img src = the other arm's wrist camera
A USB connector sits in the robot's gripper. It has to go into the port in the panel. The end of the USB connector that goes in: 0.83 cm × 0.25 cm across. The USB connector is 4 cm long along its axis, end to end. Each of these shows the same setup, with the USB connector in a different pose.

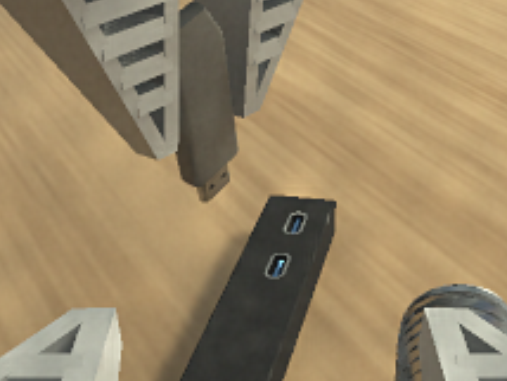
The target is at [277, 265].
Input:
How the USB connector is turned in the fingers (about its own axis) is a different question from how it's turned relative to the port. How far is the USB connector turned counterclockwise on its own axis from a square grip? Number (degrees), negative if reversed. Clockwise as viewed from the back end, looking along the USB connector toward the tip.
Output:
2
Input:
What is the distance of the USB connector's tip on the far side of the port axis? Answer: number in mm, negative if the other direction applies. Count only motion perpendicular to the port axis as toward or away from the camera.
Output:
-3.4
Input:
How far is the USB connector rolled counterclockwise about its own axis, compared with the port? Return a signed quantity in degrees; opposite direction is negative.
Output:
-26
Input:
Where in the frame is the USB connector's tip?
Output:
[215, 189]

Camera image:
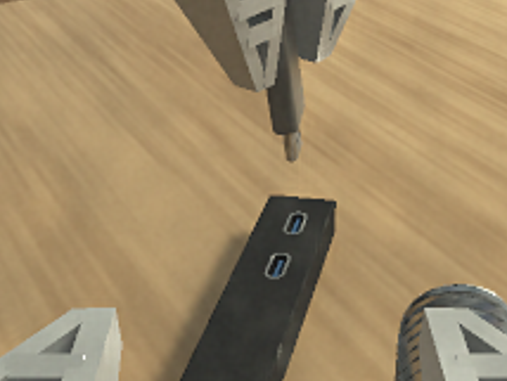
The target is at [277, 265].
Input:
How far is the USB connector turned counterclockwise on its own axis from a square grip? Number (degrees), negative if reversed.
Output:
31
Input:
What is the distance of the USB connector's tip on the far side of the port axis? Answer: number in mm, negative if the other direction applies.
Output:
1.6
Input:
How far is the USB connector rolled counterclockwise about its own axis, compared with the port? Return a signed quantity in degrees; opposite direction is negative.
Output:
5
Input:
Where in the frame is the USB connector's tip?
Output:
[294, 152]

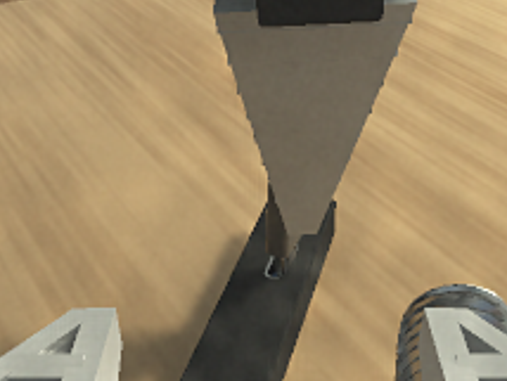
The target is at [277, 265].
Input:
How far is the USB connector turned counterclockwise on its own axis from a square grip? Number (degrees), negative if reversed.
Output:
-27
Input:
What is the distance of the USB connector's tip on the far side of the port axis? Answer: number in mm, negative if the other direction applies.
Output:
-0.3
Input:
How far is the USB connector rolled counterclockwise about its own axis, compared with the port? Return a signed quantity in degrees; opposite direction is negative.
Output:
-11
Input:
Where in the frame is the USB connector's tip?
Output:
[285, 263]
